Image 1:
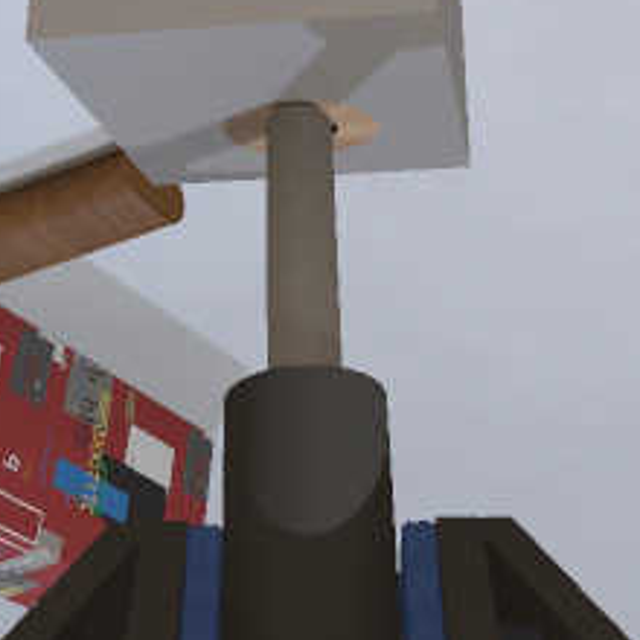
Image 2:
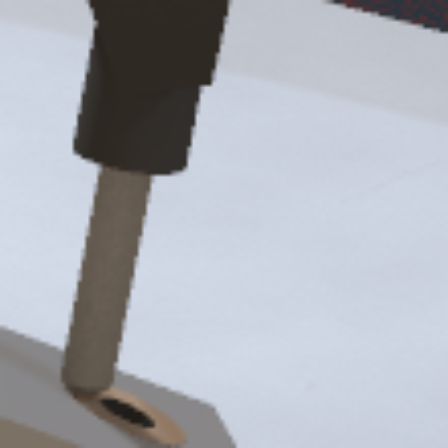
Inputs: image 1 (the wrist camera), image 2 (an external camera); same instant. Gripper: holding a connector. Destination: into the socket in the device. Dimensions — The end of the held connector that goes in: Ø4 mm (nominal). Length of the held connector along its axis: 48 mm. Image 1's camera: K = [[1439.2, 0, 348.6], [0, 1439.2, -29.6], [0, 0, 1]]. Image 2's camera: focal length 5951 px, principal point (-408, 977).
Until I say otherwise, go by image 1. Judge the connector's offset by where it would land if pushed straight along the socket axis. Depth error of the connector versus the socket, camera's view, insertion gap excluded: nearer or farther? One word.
nearer
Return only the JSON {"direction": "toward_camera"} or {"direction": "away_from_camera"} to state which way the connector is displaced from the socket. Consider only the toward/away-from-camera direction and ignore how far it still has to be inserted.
{"direction": "toward_camera"}
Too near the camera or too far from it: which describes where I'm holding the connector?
Too near the camera.
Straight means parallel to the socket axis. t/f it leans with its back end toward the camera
true
